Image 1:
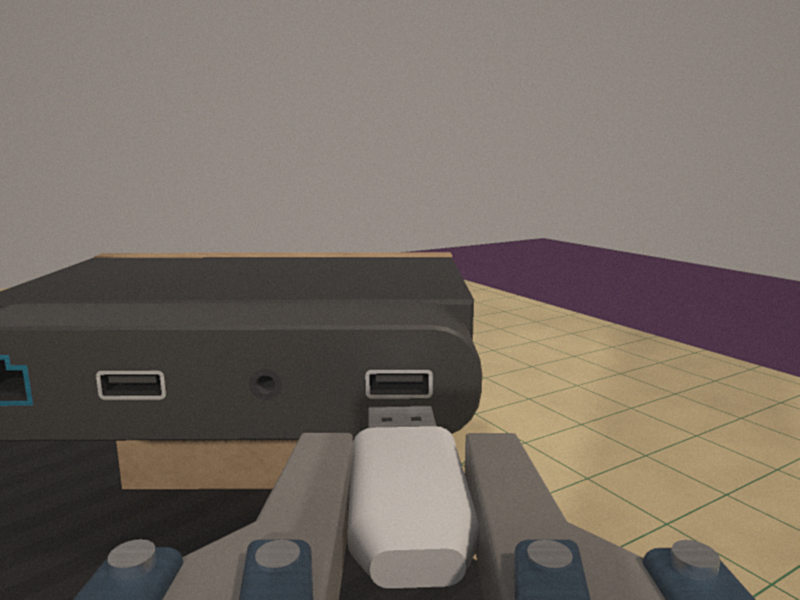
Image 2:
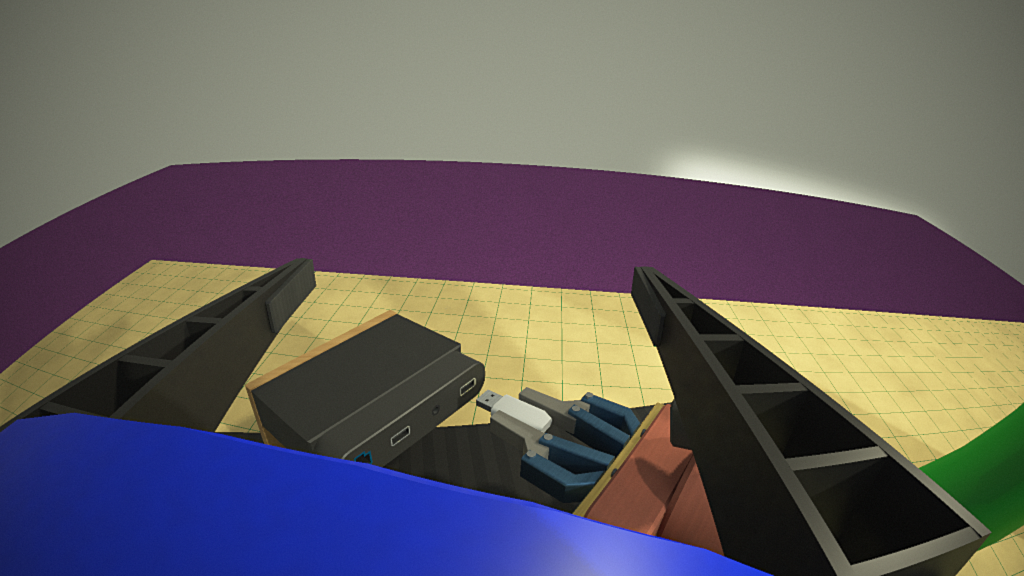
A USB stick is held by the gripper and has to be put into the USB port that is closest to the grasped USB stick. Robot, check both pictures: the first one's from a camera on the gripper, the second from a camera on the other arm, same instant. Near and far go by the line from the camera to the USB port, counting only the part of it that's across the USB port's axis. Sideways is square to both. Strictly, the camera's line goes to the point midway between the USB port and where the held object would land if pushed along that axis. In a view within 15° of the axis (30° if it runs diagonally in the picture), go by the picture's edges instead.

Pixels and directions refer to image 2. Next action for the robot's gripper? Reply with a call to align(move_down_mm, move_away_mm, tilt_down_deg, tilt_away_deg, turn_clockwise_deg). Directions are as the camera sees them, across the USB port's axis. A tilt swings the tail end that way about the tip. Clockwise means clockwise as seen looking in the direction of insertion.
align(-1.8, -1.9, 2, -2, 0)
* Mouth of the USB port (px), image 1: [399, 384]
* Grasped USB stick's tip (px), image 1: [400, 417]
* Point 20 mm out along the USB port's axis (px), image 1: [400, 426]
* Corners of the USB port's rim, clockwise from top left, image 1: [369, 373], [429, 372], [428, 394], [369, 395]
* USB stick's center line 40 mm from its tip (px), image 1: [416, 550]
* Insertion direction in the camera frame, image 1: [-0.01, -0.24, 0.97]
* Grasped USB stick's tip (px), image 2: [481, 397]
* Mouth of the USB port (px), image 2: [467, 386]
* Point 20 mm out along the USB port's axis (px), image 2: [495, 400]
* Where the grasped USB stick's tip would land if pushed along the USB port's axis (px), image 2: [467, 390]
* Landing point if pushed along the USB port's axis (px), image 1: [399, 396]
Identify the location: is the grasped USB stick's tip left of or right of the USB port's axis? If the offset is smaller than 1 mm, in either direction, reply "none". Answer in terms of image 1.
none
